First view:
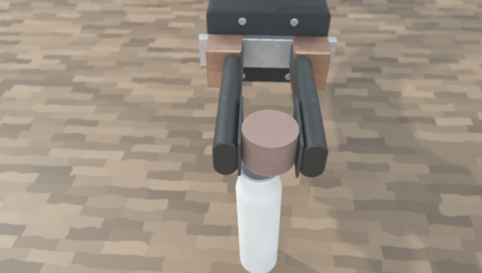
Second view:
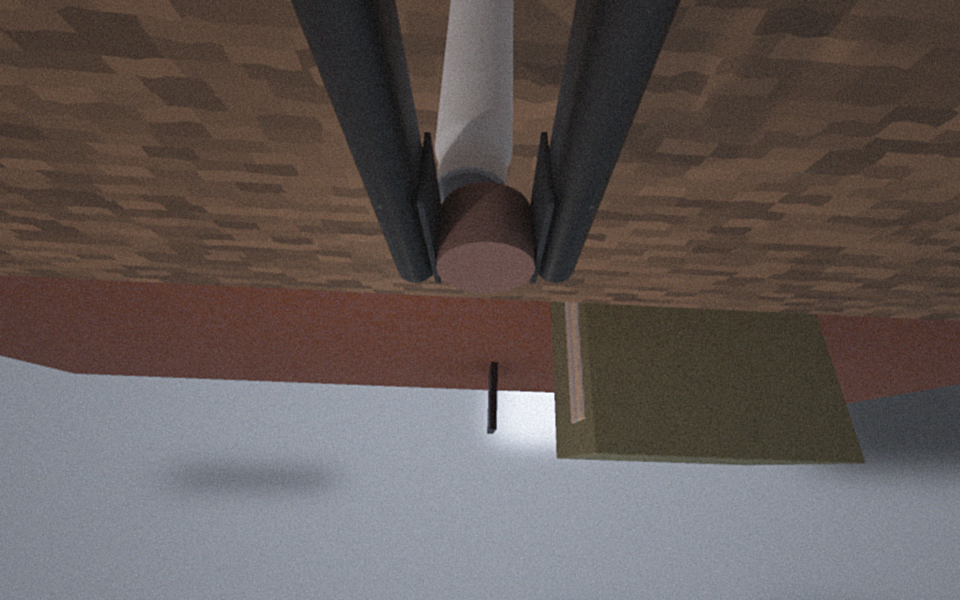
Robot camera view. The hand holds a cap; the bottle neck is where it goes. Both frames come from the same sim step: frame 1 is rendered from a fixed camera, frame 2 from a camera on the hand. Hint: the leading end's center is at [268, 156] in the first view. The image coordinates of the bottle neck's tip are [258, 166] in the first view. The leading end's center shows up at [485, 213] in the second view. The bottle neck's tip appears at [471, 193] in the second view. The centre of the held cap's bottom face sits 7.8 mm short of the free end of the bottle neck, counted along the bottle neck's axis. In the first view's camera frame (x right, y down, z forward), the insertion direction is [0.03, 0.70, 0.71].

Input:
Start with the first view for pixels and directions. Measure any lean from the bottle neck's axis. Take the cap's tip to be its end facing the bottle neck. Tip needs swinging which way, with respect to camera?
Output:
Away from the camera.
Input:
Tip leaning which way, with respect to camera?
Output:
Toward the camera.
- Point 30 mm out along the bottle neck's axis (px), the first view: [259, 126]
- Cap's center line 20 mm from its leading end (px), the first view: [270, 128]
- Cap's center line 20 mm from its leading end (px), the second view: [485, 269]
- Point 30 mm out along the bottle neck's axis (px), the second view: [466, 277]
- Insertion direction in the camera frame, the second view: [0.03, -0.92, 0.40]
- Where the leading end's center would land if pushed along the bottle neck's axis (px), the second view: [486, 193]
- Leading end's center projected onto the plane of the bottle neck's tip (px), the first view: [267, 166]
